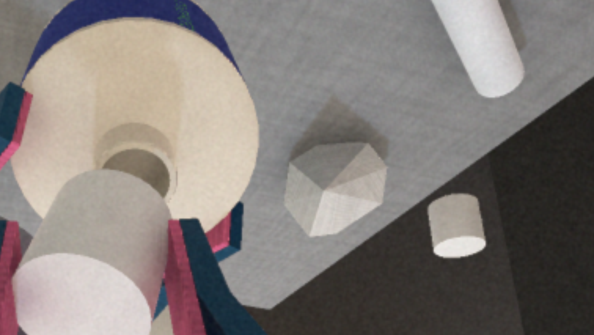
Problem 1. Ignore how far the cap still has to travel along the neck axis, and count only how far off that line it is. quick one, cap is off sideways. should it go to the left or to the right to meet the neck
to the right

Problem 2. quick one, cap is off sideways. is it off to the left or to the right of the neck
to the left

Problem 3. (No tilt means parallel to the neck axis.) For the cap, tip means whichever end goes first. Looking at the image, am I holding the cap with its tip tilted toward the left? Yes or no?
No

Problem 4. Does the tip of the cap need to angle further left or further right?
Further left

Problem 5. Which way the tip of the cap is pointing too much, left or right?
It points too much to the right.

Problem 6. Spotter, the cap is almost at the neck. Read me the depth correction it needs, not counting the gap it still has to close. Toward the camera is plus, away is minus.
+2 mm

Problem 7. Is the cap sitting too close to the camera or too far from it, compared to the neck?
Too far

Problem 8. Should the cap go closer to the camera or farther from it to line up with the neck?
Closer

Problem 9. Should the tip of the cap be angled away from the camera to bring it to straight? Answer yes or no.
yes

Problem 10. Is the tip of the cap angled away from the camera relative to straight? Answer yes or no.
no

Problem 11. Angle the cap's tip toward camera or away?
away
